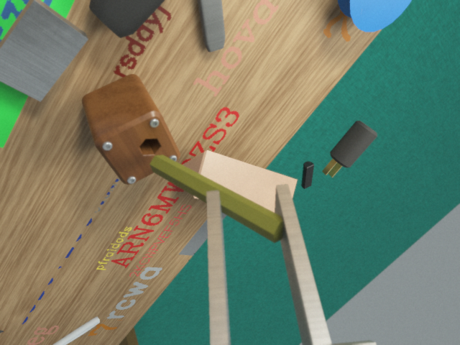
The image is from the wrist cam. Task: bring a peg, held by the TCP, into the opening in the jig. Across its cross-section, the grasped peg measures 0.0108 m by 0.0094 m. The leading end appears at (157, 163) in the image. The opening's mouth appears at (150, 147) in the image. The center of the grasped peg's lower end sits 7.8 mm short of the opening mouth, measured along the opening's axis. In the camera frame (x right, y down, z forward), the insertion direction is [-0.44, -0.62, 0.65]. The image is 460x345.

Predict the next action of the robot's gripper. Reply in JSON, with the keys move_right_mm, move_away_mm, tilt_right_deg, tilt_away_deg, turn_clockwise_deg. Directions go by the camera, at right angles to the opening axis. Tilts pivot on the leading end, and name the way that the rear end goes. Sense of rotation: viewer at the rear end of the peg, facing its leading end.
{"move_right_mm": 0.1, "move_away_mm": -6.0, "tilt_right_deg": -23, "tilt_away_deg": 5, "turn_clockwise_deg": -8}
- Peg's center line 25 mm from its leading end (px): (187, 179)
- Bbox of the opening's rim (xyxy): [139, 138, 160, 155]
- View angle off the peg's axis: 42.3°
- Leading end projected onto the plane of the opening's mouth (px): (153, 154)
